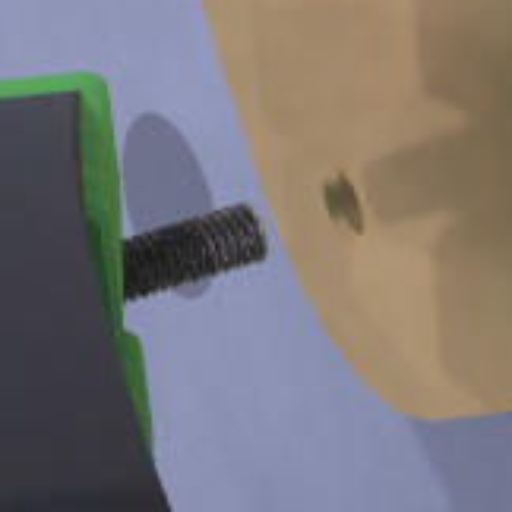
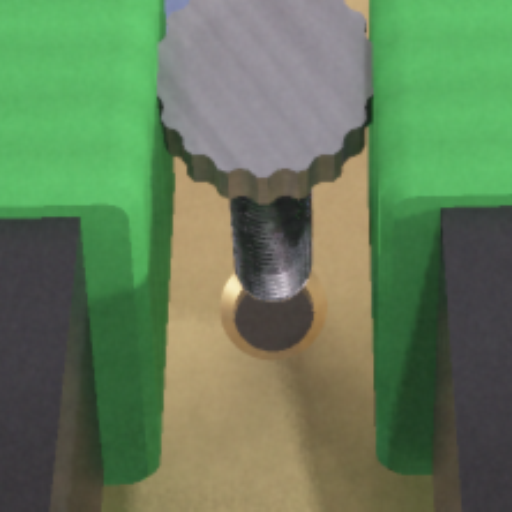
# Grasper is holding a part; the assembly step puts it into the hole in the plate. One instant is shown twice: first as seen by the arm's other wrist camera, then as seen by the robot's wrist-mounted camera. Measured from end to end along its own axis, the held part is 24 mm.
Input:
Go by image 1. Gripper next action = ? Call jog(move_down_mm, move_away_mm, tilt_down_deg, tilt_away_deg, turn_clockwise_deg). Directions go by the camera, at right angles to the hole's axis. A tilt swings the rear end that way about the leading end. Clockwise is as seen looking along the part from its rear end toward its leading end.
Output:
jog(0.1, 0.0, 0, 0, 0)
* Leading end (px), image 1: [255, 231]
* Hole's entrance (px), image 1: [342, 206]
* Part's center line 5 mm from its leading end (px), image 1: [182, 253]
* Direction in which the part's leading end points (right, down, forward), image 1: [0.93, -0.21, 0.29]
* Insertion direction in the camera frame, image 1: [0.94, -0.21, 0.28]
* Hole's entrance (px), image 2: [273, 307]
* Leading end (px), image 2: [273, 265]
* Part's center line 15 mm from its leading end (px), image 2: [268, 149]
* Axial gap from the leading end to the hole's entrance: 0.61 cm
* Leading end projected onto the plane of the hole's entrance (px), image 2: [275, 307]
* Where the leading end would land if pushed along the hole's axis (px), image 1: [342, 204]
